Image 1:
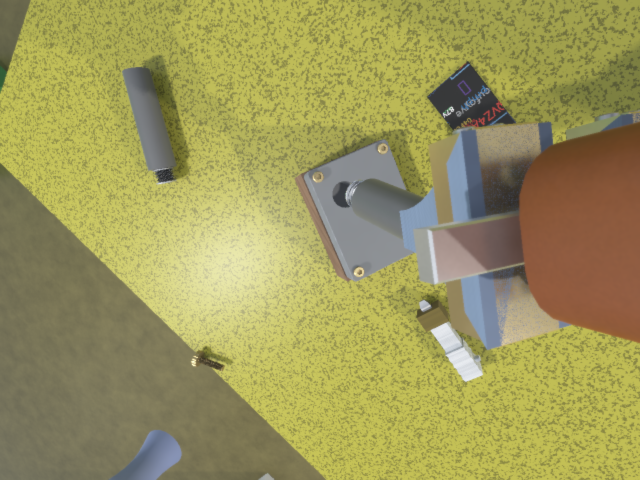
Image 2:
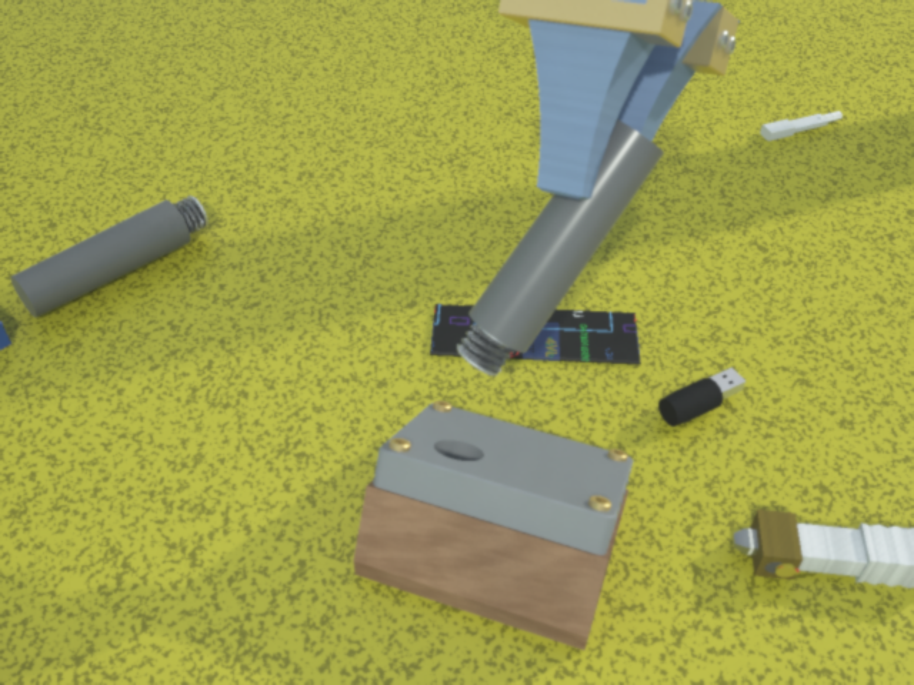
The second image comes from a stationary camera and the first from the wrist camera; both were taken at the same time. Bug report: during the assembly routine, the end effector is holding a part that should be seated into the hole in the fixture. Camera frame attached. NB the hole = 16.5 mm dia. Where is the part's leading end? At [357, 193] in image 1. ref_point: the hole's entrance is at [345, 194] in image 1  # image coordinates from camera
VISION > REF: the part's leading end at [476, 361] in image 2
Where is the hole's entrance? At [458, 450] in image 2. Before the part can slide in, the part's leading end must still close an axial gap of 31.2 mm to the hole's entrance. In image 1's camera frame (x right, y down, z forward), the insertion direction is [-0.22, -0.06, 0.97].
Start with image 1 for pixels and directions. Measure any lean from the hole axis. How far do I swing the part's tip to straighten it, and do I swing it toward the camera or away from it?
11.0°, away from the camera
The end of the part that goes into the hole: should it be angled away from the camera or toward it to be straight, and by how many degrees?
Away from the camera, 11.0°
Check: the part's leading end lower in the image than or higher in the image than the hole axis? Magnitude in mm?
lower, 1.1 mm
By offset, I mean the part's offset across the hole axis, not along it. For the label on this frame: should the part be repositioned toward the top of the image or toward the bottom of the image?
Top
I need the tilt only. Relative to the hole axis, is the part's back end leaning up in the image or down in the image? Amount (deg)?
down, 20.4°
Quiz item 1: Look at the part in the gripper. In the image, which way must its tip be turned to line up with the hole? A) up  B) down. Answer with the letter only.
B
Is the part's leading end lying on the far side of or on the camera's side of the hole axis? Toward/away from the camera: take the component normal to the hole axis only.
camera's side
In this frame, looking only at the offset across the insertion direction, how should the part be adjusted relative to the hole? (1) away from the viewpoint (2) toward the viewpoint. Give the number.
1
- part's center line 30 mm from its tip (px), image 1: [391, 209]
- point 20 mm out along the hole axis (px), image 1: [355, 192]
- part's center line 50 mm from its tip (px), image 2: [570, 228]
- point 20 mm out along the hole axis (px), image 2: [470, 392]
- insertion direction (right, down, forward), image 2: [-0.19, 0.95, 0.26]
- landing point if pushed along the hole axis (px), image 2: [457, 453]
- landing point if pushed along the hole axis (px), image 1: [341, 197]
